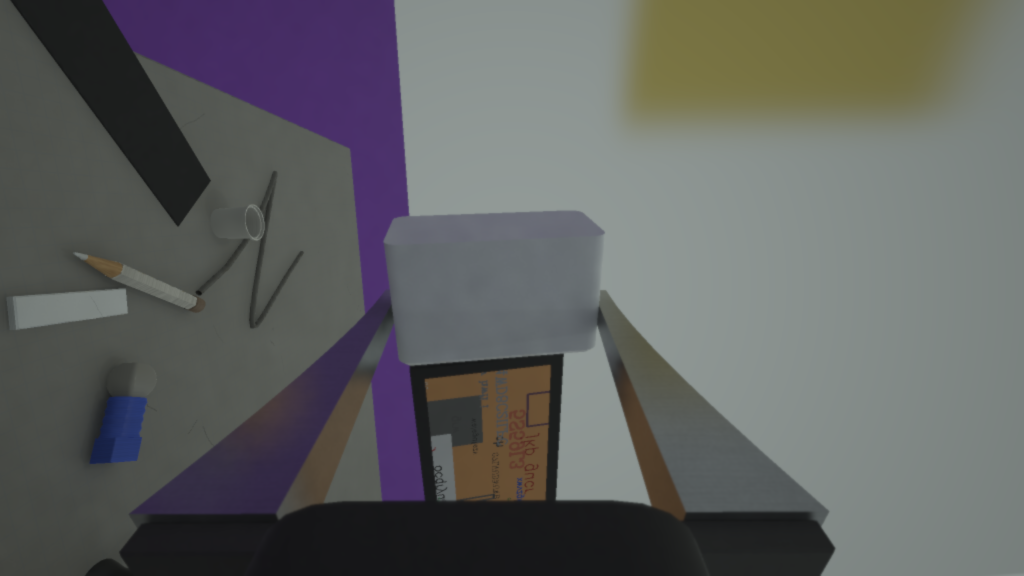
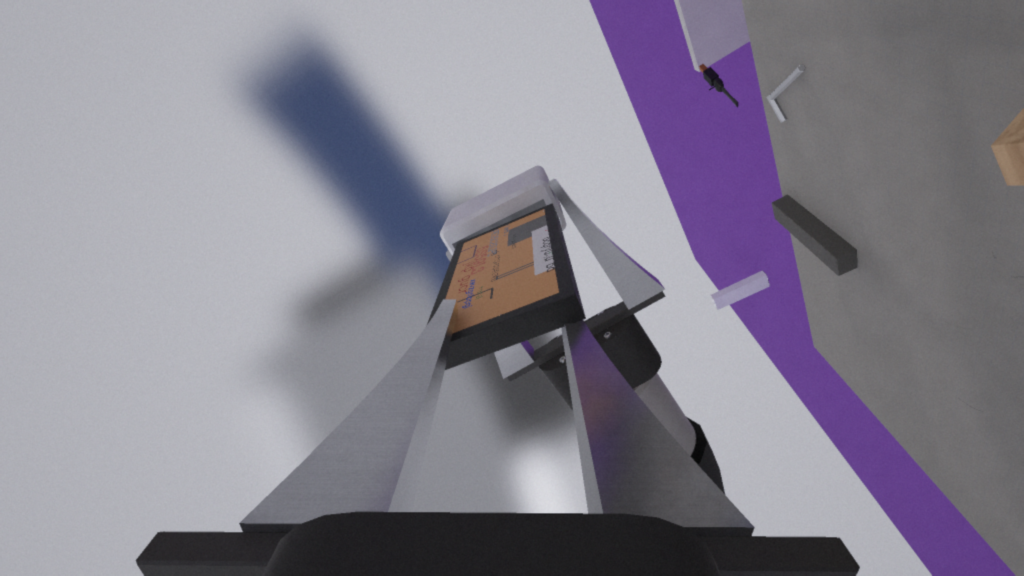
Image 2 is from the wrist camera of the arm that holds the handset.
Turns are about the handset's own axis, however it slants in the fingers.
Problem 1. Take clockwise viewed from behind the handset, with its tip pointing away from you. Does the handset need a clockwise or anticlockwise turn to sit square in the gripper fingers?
clockwise
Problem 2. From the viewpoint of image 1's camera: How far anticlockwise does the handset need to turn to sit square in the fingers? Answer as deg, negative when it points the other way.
24
